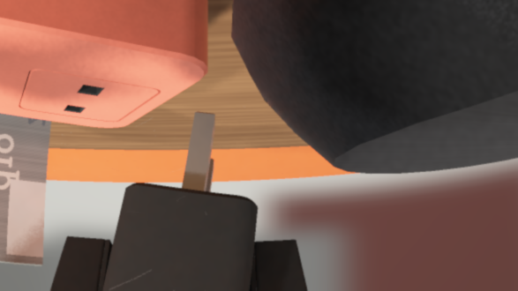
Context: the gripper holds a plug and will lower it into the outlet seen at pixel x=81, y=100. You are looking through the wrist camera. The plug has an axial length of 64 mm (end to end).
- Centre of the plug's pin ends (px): (205, 142)
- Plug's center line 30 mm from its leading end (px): (184, 274)
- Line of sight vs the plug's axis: 64°
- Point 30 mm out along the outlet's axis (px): (74, 206)
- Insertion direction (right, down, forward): [0.00, -0.93, 0.37]
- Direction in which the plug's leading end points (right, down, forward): [0.14, -0.79, 0.60]
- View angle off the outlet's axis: 75°
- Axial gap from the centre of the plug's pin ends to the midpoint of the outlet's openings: 15.1 mm
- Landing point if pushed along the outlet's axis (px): (205, 79)
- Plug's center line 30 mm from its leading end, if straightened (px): (206, 276)
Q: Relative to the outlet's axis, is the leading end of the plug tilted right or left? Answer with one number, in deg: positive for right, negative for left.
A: 10
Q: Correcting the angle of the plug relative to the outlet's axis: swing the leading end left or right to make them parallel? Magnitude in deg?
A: Left, 10°
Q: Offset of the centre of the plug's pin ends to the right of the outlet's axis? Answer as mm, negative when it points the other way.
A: 31.7
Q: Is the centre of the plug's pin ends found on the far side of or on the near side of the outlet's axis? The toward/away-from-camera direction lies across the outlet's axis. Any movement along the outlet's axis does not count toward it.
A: Near side
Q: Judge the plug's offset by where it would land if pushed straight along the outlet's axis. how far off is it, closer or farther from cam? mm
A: closer, 24.4 mm
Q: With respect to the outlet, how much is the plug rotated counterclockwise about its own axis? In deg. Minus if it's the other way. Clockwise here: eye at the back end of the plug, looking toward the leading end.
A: 30
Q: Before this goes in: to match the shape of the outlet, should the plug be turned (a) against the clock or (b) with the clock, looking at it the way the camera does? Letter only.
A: b
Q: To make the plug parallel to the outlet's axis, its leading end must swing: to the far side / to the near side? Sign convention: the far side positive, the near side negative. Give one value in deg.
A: -14
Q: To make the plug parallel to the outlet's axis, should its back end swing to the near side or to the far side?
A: Far side
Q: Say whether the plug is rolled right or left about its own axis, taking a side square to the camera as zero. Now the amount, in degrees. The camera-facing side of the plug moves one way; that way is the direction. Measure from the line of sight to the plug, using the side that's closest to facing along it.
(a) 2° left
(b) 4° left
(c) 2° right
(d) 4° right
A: b
